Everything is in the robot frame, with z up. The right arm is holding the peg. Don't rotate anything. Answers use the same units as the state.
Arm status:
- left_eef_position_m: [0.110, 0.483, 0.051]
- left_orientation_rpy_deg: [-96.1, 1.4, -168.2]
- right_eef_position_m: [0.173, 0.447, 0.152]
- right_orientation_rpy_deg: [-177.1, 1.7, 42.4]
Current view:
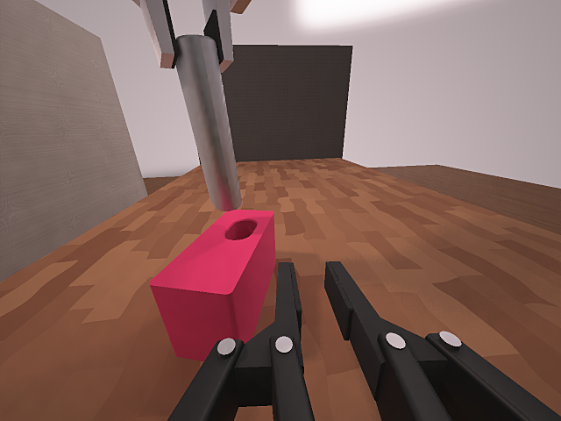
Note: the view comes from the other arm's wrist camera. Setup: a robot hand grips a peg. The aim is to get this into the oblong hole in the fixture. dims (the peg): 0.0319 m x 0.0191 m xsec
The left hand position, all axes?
[0.110, 0.483, 0.051]
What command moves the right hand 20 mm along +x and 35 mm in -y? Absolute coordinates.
[0.193, 0.412, 0.152]
